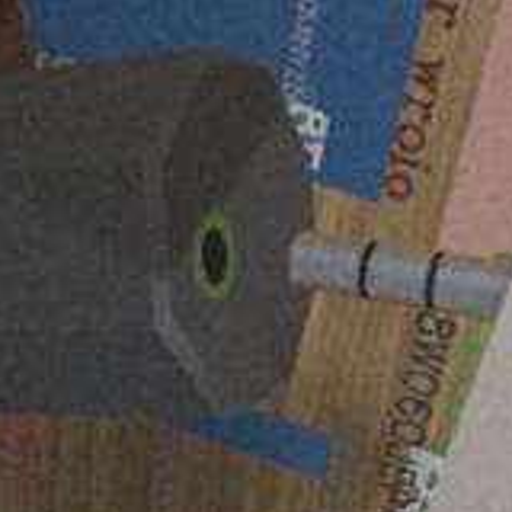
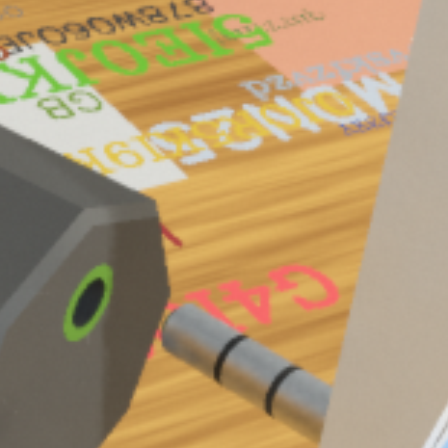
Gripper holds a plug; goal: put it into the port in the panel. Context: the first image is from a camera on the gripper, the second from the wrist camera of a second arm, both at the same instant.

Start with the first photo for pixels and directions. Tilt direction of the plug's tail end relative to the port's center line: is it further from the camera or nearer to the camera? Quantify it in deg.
Further, 1 degree
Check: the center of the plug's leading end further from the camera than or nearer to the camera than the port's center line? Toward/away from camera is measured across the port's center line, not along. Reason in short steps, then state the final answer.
The first photo: leading end at (293, 257), port at (214, 256)
The second photo: leading end at (173, 324), port at (88, 303)
Let g be the gap along the axis, d the offset away from the first photo's camera, and s the offset downward in the first photo
s ≈ 0.5 mm
In the first photo it looks 8.7 mm out along the axis: 0.88 g + 0.48 d = 8.7
In the second photo it looks -2.5 mm across the axis (down is positive): 0.97 d + 0.25 s = -2.5
Solving: g = 11.4 mm, d = -2.7 mm
Final answer: Nearer
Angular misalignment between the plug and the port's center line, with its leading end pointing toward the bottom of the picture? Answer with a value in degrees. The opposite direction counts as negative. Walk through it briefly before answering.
Leading end at (293, 257)
20 mm back along its center line: (465, 285)
If it were straight, that would be at (466, 250)
The difference has a component of 34.9 px toward the bottom of the picture
At about 9.52 px/mm, that's 34.9 / 9.52 = 3.7 mm
Its tail end leans asin(3.7 / 20) = 11° that way, so its leading end points toward the top of the picture
Final answer: -11
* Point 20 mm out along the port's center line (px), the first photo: (374, 249)
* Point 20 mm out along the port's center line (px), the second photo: (230, 377)
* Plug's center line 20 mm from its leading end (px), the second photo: (307, 405)
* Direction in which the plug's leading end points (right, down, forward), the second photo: [-0.67, -0.38, 0.64]
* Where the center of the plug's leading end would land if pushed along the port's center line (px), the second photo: (94, 283)
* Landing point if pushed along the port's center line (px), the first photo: (203, 260)
